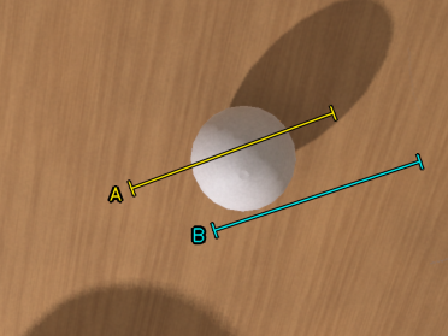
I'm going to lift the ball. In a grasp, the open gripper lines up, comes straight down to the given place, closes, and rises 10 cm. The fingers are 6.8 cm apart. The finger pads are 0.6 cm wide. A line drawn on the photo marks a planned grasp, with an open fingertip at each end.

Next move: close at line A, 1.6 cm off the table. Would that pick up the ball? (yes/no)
yes
